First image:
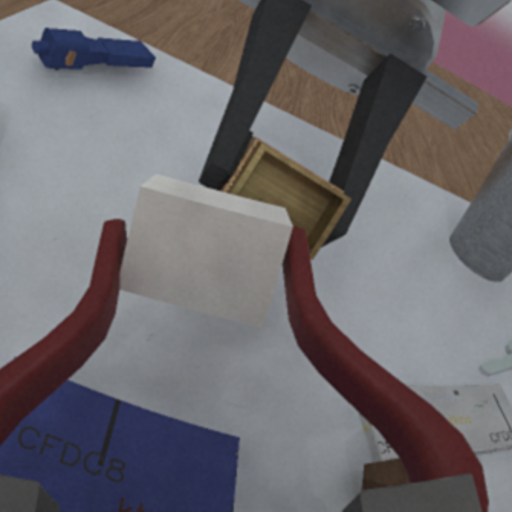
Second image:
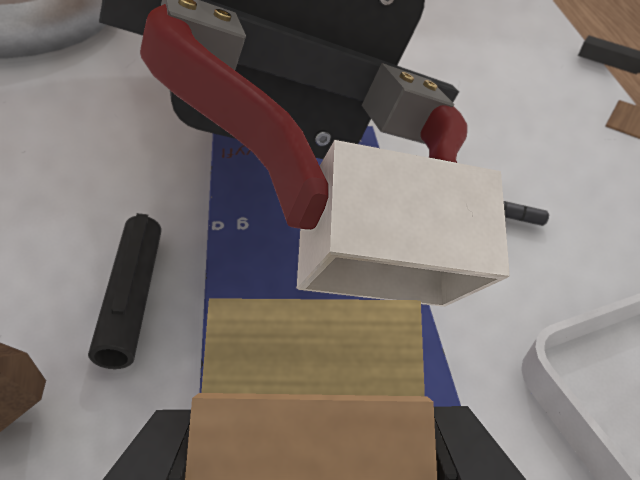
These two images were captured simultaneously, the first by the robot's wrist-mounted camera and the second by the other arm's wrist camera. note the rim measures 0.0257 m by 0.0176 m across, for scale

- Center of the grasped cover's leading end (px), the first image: (208, 236)
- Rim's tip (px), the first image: (287, 203)
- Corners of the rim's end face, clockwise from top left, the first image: (261, 143), (351, 198), (312, 260), (222, 206)
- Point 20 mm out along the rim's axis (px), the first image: (301, 217)
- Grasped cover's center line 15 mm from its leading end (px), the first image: (203, 254)
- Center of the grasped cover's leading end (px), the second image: (395, 284)
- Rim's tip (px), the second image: (316, 312)
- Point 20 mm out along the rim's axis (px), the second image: (319, 178)
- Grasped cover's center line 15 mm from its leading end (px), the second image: (395, 202)
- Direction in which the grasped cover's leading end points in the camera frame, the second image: [-0.05, 0.93, -0.36]
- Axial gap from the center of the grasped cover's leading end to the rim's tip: 0.76 cm
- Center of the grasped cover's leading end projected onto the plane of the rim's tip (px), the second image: (397, 329)
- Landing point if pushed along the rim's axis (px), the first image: (209, 229)
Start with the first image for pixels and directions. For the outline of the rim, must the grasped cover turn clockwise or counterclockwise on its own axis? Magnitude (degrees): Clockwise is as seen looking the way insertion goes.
Clockwise, 17°
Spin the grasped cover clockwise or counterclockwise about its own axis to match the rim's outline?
Clockwise
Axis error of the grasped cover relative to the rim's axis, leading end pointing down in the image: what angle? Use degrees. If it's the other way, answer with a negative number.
-2
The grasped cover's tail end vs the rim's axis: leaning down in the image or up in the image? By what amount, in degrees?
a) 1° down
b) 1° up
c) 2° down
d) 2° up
c
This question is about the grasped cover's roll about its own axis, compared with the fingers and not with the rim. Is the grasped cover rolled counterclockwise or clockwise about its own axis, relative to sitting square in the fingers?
Clockwise
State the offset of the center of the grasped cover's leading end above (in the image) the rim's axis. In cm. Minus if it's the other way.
-0.62
